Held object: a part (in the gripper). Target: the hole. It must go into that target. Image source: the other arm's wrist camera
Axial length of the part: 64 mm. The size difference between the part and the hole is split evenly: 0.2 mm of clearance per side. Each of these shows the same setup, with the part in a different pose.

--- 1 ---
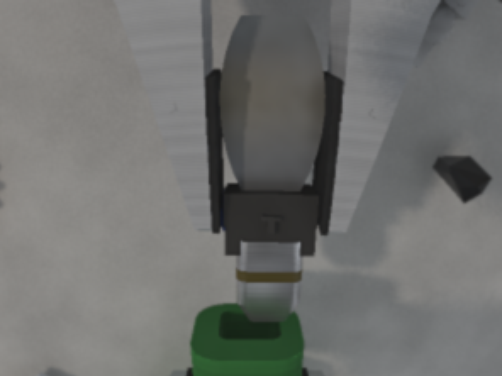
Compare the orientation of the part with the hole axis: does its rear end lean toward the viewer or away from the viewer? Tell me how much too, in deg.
0°
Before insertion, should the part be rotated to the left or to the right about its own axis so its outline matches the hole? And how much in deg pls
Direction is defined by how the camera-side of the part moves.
1° right
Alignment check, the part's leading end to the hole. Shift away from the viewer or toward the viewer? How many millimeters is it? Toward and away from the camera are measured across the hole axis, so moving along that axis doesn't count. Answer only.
1 mm toward
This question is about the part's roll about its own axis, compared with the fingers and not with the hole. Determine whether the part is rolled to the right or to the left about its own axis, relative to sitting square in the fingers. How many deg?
0°
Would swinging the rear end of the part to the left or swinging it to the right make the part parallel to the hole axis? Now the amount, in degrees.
0°
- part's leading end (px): (267, 312)
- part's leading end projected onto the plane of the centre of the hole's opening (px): (266, 322)

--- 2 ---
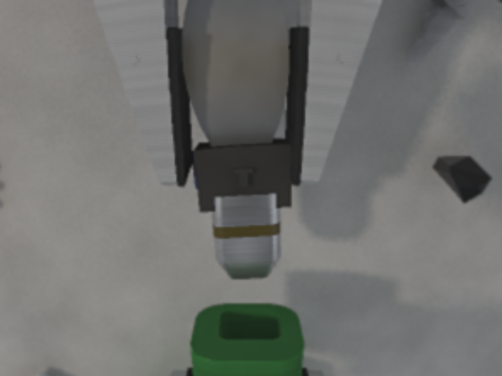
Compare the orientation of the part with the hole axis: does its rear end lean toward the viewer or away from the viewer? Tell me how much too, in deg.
2° toward
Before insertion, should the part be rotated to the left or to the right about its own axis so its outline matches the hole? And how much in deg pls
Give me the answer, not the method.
1° left
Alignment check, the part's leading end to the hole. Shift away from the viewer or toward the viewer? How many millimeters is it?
3 mm toward
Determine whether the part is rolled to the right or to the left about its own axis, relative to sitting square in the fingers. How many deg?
0°
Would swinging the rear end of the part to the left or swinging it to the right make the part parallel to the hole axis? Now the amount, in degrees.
3° right
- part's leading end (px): (249, 270)
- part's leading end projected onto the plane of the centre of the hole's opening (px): (249, 317)
